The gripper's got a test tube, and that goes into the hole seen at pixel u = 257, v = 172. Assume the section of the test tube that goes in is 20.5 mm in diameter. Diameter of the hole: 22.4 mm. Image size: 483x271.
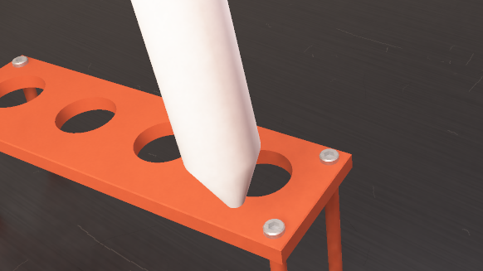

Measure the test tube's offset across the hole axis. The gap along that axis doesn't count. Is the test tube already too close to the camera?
Yes

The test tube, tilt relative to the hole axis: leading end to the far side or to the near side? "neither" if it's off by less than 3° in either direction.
neither
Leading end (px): (235, 201)
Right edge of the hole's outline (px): (292, 167)
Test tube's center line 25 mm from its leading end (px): (216, 131)
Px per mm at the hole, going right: 3.1
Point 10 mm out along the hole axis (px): (254, 148)
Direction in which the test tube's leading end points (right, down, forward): [0.14, 0.83, 0.54]
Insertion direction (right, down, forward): [0.07, 0.86, 0.51]
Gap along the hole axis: 15.5 mm
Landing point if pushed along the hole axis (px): (242, 241)
